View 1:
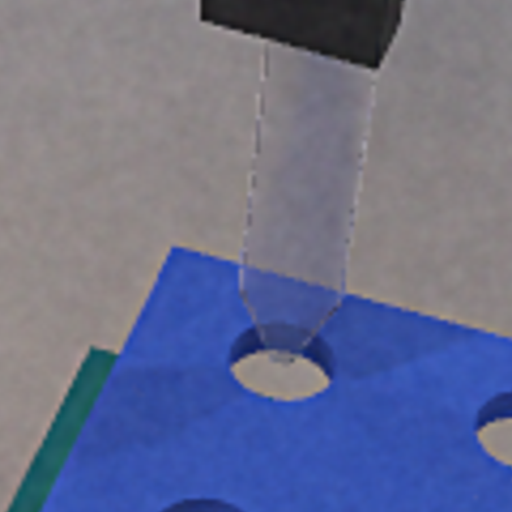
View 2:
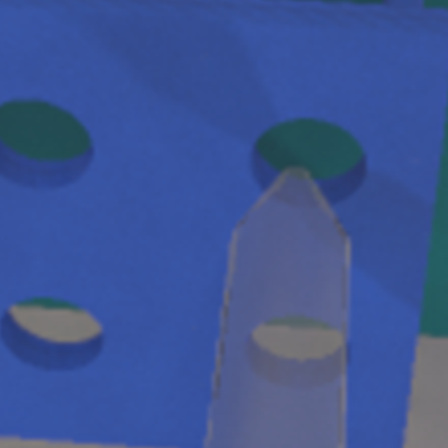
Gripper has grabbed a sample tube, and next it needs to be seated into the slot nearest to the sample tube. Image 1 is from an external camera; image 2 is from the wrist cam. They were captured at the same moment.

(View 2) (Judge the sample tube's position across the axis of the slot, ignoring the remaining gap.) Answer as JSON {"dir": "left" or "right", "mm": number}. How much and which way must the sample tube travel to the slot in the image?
{"dir": "right", "mm": 1.4}
